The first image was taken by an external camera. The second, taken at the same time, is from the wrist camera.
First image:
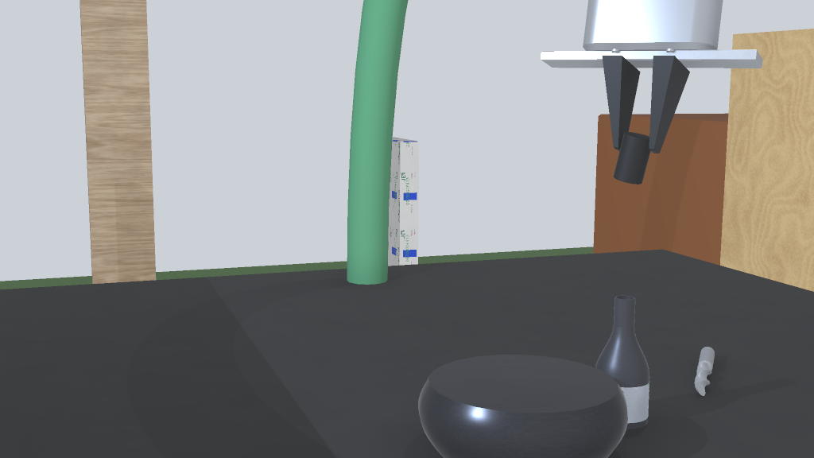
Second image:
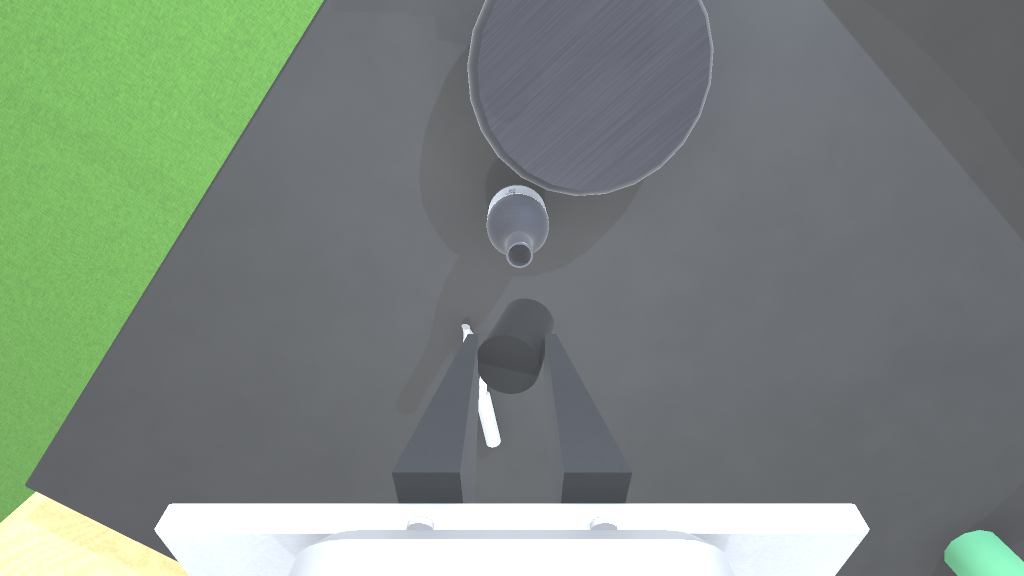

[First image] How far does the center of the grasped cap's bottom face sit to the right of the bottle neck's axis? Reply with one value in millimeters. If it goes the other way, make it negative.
-1

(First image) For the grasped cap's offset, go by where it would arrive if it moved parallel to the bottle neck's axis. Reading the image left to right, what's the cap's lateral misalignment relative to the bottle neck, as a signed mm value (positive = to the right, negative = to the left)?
-1 mm

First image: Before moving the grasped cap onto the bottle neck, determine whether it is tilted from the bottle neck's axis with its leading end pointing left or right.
left

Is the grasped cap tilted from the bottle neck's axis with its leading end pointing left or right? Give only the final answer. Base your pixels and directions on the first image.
left

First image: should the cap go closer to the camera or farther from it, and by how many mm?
farther from the camera, 1 mm

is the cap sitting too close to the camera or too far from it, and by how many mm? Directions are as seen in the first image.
too close to the camera, 1 mm

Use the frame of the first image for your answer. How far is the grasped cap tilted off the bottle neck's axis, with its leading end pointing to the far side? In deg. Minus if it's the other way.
+6.1
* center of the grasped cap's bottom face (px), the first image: [627, 180]
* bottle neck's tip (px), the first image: [625, 297]
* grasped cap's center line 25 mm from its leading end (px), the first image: [637, 141]
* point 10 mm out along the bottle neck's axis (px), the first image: [625, 282]
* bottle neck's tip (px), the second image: [519, 255]
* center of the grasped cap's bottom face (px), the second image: [526, 324]
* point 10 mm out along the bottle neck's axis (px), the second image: [520, 262]
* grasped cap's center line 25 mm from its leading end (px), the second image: [509, 359]
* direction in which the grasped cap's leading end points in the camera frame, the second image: [0.22, -0.33, 0.92]
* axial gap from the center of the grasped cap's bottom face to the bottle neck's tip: 75 mm
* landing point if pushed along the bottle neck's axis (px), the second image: [521, 251]
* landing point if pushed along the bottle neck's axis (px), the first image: [622, 297]
